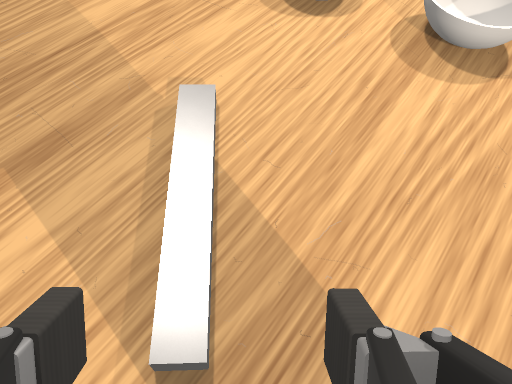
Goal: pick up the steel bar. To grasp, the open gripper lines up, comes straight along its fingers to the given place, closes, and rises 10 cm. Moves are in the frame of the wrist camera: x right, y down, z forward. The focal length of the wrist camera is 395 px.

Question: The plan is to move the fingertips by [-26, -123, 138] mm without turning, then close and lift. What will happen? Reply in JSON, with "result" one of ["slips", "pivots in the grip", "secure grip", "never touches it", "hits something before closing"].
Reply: {"result": "never touches it"}

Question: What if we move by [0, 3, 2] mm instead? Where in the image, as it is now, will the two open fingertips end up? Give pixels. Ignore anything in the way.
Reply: [88, 333] and [324, 333]

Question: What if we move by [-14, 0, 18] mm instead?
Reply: [68, 308] and [280, 309]

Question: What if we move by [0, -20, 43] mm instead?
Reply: [128, 245] and [308, 247]

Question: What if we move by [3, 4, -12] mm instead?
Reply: [78, 354] and [342, 354]
